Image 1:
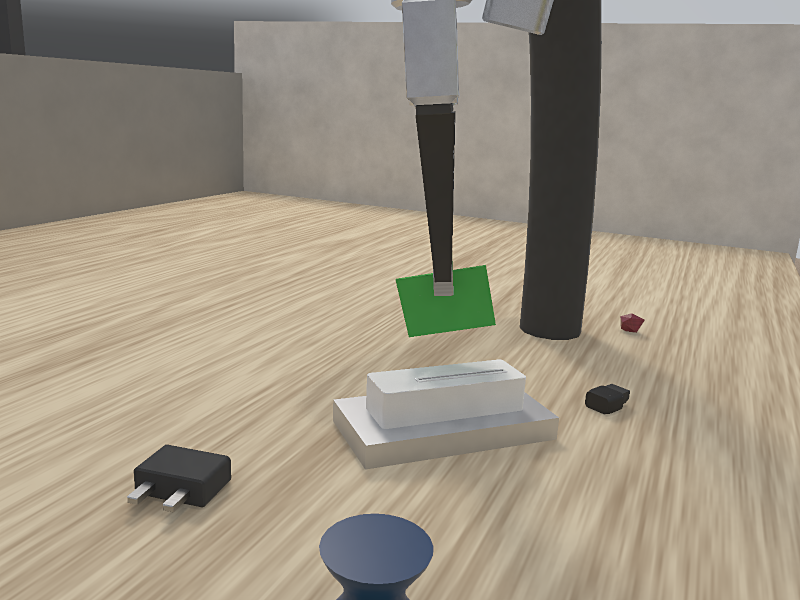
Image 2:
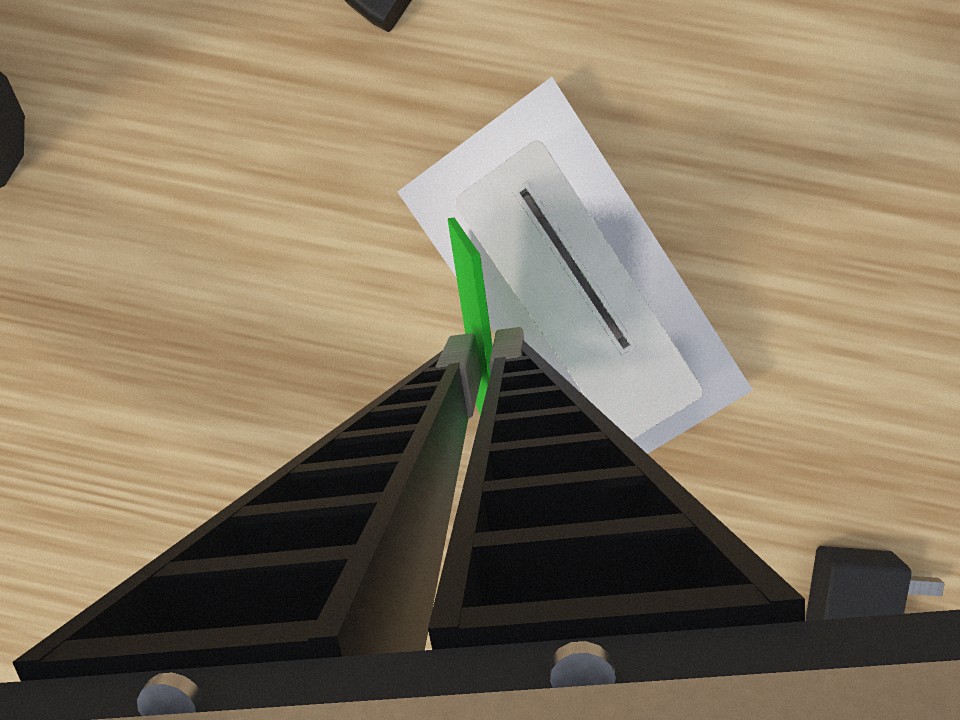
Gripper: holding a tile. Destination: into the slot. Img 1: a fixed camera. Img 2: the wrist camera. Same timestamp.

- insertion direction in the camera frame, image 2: [0.08, -0.19, 0.98]
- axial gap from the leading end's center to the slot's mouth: 1.87 cm
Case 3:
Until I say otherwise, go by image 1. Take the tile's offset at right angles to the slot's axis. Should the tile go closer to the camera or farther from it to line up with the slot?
Closer
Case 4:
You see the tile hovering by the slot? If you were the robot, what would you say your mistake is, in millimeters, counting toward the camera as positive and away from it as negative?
-37.8 mm
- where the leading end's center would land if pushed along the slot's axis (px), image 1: [450, 354]
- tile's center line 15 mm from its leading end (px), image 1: [448, 313]
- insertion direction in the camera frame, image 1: [-0.05, 0.96, 0.28]
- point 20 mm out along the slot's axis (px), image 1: [464, 347]
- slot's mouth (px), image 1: [462, 374]
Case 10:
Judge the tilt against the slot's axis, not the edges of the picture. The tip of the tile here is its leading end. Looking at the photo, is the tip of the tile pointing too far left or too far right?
It's pointing too far right.
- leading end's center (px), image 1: [451, 330]
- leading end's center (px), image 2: [465, 316]
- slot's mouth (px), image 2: [575, 270]
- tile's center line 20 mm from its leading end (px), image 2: [475, 338]
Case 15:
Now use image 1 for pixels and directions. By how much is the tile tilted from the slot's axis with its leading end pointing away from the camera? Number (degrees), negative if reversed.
13.1
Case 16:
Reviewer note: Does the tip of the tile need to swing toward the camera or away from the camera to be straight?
The tip needs to swing 13.1° toward the camera.
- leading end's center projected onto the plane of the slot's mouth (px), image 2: [471, 309]
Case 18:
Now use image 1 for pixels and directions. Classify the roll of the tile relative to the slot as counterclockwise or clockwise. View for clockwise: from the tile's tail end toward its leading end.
clockwise
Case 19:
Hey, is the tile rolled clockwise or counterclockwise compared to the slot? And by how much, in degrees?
clockwise, 26.6°
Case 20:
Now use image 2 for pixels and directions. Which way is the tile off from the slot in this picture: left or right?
left
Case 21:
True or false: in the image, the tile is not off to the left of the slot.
False
